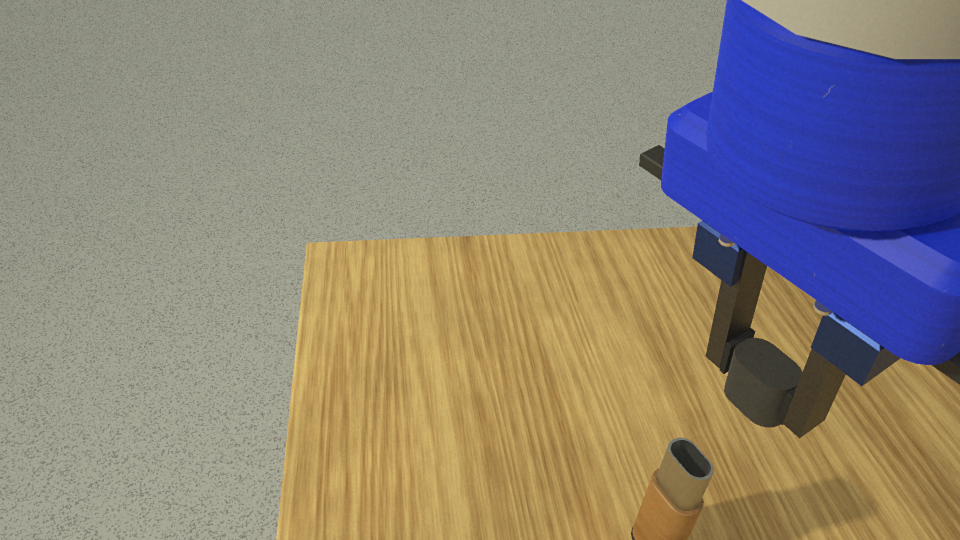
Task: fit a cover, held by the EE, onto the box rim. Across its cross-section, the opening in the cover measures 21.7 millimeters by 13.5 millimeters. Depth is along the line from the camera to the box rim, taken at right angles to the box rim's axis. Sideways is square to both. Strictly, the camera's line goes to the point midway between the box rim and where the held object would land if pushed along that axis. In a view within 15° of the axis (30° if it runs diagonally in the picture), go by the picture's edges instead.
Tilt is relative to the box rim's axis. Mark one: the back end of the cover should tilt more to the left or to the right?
right
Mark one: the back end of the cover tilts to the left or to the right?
left
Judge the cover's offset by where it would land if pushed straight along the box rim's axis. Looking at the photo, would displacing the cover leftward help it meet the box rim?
Yes
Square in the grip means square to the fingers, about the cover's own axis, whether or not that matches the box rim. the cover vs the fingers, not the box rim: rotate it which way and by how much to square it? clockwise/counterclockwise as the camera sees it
counterclockwise, 3°
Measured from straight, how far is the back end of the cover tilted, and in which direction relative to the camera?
6°, toward the camera
